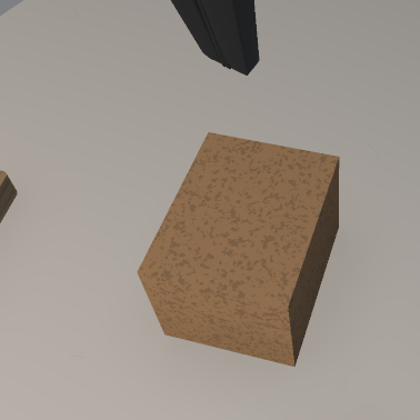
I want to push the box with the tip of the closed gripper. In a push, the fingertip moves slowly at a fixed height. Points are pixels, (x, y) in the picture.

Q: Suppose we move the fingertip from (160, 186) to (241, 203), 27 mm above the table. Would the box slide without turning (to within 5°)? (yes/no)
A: no

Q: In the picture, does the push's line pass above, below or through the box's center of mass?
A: Above it

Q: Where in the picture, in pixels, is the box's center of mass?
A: (250, 247)

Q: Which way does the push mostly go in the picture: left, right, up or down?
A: right
